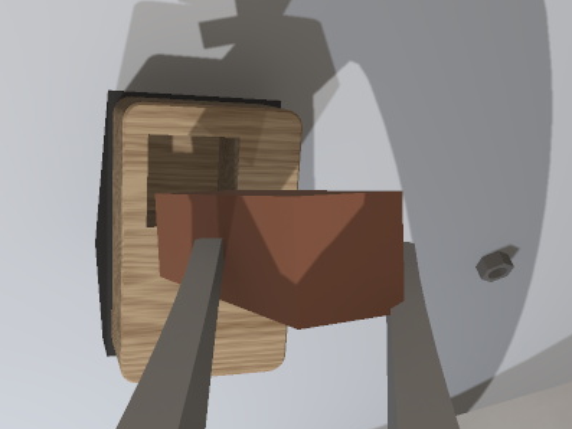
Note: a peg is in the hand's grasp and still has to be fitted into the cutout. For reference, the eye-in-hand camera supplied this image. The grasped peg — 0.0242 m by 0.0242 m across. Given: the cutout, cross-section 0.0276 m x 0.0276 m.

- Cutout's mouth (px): (193, 182)
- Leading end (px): (196, 232)
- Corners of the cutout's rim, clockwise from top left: (148, 134), (240, 137), (235, 226), (146, 227)
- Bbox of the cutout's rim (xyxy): [146, 134, 240, 227]
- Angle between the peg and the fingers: 55°
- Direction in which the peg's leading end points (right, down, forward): [-0.47, -0.08, 0.88]
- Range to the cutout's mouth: 20.4 cm
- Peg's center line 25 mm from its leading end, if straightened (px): (217, 254)
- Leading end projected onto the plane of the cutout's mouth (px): (192, 227)

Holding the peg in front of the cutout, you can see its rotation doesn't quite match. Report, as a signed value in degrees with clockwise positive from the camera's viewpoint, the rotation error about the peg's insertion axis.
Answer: -2 degrees

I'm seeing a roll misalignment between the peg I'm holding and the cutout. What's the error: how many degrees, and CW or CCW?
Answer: 2° CCW

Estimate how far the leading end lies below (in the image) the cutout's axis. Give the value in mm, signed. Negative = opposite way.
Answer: 14.2

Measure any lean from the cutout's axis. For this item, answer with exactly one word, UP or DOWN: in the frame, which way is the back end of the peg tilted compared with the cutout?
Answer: UP

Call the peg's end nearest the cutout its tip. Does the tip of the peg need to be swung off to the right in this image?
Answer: Yes.

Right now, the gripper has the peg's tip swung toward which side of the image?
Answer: Left
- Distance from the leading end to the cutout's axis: 14.2 mm
